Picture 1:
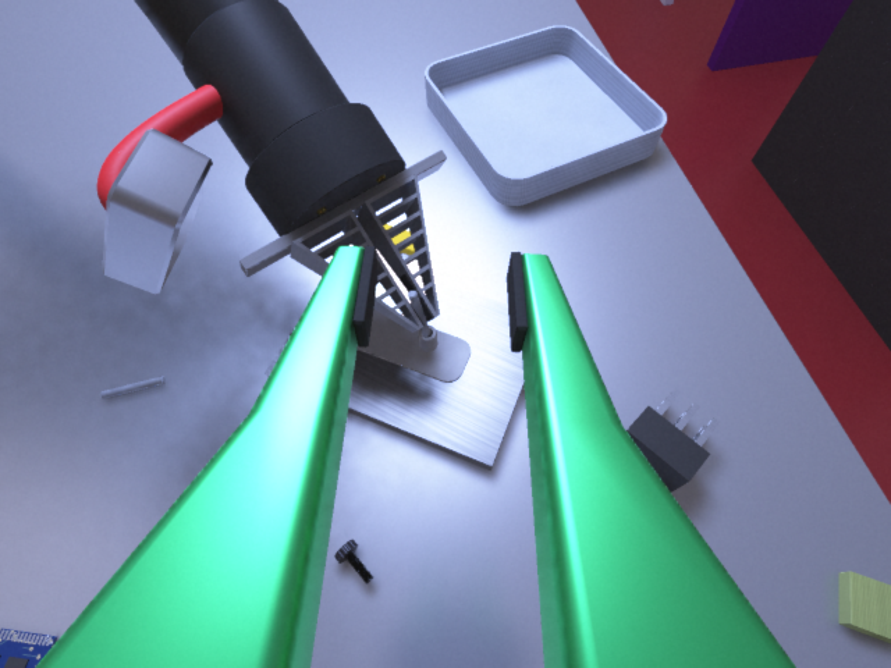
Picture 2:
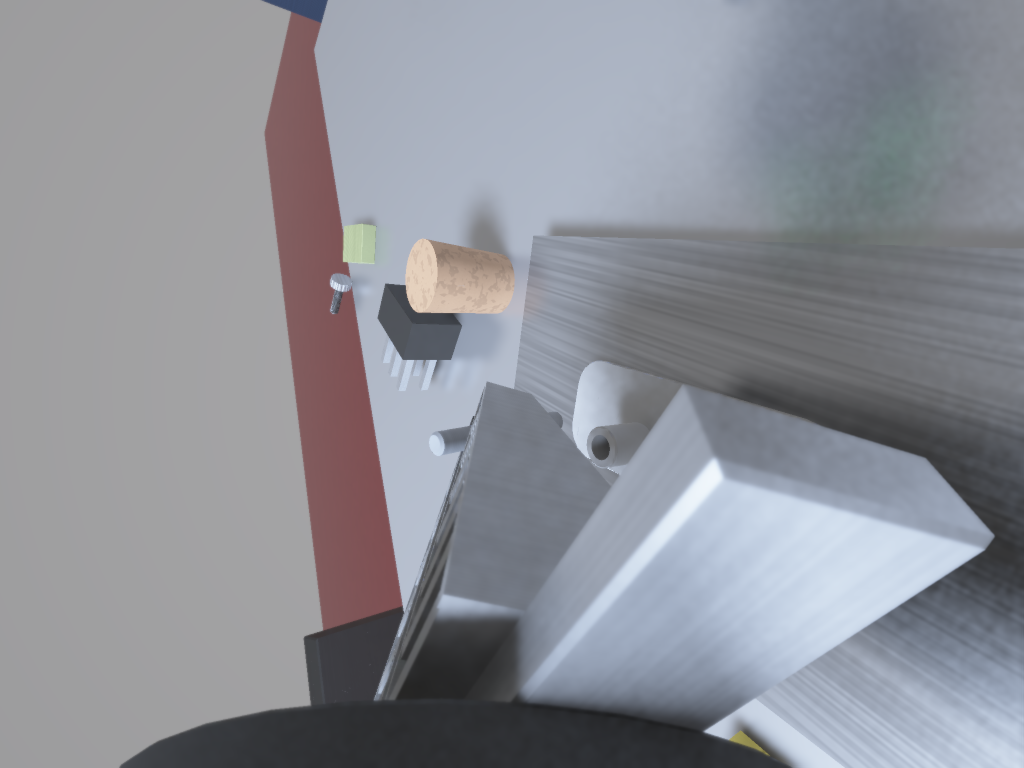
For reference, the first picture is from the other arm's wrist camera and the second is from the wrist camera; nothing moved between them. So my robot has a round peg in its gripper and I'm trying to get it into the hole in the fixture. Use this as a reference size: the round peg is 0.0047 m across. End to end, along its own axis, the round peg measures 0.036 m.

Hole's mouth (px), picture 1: (427, 332)
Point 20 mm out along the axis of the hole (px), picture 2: (539, 456)
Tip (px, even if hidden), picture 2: (556, 420)

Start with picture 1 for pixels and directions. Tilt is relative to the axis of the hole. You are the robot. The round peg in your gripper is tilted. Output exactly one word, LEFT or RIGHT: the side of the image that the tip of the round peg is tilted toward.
RIGHT
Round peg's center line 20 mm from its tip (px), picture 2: (496, 432)
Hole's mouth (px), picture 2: (600, 447)
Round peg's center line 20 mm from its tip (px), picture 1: (419, 312)

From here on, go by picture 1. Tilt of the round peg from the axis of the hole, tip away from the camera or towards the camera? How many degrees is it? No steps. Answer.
5 deg towards

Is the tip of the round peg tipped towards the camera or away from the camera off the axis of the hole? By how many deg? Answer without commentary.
5 deg towards
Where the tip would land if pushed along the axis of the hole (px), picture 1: (427, 344)
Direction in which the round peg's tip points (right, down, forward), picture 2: [0.71, -0.07, 0.70]
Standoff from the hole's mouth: 12.9 mm
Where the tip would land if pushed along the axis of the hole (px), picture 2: (595, 417)
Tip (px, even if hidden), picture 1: (426, 333)
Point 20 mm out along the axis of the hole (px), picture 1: (425, 314)

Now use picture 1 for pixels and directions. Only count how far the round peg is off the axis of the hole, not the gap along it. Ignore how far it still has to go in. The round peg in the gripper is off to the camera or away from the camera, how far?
To the camera, 7.8 mm.

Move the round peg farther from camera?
Yes
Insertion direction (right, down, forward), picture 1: [0.02, 0.50, 0.87]
